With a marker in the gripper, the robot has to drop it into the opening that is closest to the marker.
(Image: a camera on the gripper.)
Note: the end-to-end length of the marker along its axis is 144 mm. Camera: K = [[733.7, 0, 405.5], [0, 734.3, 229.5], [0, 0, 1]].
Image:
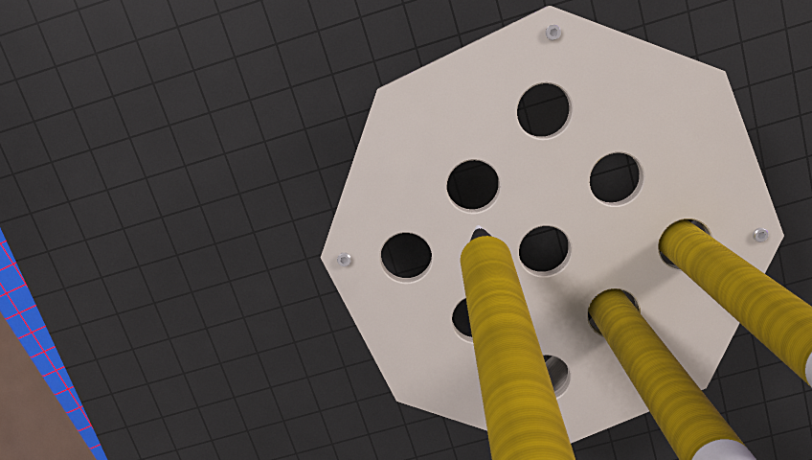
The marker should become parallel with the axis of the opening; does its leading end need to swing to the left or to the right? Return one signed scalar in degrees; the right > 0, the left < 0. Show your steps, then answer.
Leading end at (478, 227)
50 mm back along its center line: (498, 313)
If it were straight, that would be at (496, 284)
The difference has a component of 3.3 px to the right
At about 4.39 px/mm, that's 3.3 / 4.39 = 0.8 mm
Its rear end leans asin(0.8 / 50) = 1° that way, so its leading end points to the left
Final answer: 1
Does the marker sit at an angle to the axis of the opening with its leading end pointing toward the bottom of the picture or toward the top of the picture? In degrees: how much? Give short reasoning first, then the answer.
Leading end at (478, 227)
50 mm back along its center line: (498, 313)
If it were straight, that would be at (496, 284)
The difference has a component of 29.4 px toward the bottom of the picture
At about 4.13 px/mm, that's 29.4 / 4.13 = 7.1 mm
Its rear end leans asin(7.1 / 50) = 8° that way, so its leading end points toward the top of the picture
Final answer: up, 8°
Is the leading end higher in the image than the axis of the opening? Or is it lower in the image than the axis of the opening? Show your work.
Leading end at (478, 227), opening at (473, 186)
Gap along the axis ≈ 20.4 mm
Pushed straight in, it lands at (472, 210)
Its miss has a component of 23.9 px toward the bottom of the picture
Scale that way ≈ 3.08 px/mm
Offset = 23.9 / 3.08 = 7.8 mm
Final answer: lower
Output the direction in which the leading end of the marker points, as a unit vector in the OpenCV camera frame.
[0.00, -0.40, 0.92]
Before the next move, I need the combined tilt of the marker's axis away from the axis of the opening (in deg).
8°
